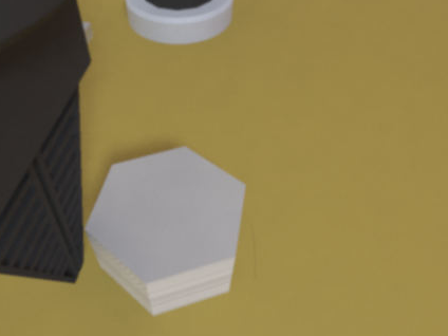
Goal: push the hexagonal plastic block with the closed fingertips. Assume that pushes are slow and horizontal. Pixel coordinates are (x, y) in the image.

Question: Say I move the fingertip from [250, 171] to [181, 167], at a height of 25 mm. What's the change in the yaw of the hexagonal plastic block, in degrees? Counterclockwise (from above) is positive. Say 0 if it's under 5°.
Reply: 24
